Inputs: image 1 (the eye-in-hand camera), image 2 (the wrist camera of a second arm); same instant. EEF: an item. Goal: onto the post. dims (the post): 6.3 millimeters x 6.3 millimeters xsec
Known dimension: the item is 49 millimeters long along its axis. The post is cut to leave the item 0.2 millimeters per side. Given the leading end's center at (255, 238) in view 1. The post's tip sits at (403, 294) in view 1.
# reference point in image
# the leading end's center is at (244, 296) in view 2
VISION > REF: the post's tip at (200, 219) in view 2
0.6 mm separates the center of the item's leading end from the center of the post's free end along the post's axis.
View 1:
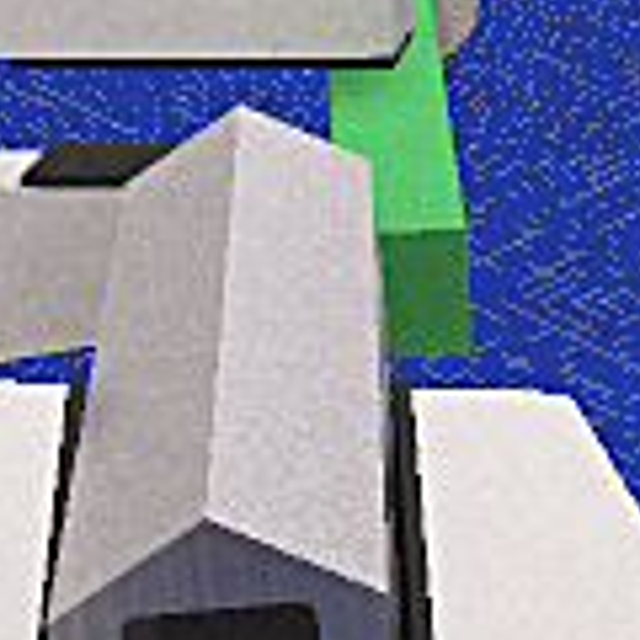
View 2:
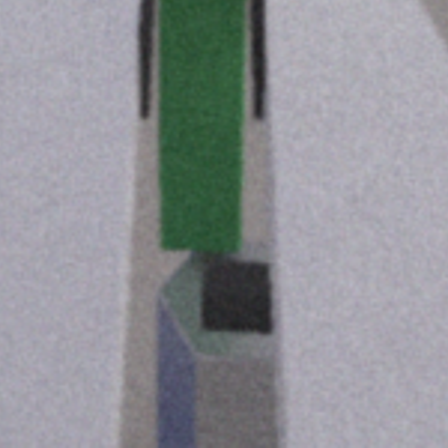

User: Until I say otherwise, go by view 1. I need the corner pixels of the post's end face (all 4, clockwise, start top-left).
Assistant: (333, 235), (467, 228), (472, 354), (340, 360)
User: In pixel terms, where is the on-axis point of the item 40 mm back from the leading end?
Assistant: (234, 590)
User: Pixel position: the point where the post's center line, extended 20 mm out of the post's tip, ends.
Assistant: (418, 453)
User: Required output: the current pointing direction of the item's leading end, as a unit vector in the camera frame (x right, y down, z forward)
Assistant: [0.02, -0.26, 0.96]
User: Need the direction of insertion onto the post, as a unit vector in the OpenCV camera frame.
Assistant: [0.01, -0.26, 0.96]
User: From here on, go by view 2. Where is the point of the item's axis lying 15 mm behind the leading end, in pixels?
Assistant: (241, 426)
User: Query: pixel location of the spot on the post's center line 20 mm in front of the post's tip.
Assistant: (199, 386)
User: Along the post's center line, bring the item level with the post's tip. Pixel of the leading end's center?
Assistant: (244, 291)
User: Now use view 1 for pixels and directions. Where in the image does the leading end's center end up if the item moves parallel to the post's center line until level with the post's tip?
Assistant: (255, 234)
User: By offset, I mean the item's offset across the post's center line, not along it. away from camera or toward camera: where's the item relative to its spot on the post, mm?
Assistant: toward camera, 3 mm
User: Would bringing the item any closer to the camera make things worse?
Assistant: Yes
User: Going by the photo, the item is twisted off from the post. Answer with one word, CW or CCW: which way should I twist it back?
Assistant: CW
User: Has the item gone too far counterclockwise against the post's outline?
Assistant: Yes
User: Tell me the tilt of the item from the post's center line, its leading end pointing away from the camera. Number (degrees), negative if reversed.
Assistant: 0
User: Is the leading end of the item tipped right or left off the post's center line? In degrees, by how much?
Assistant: right, 1°
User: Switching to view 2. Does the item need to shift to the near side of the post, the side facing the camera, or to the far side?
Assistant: far
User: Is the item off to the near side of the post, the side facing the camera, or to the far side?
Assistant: near
